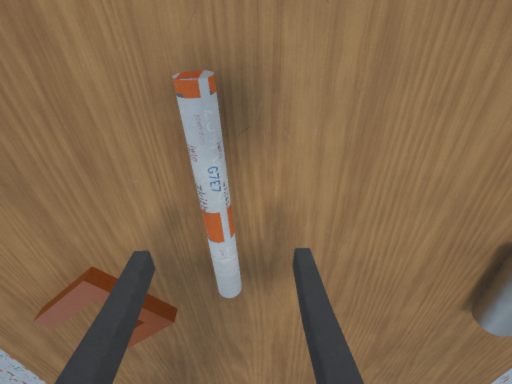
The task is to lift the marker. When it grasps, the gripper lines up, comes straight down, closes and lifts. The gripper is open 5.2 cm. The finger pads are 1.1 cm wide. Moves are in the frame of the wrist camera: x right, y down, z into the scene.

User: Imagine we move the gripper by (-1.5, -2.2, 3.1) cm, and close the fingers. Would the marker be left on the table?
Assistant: Yes.

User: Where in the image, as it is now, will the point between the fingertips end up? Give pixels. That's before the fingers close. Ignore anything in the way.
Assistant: (201, 198)
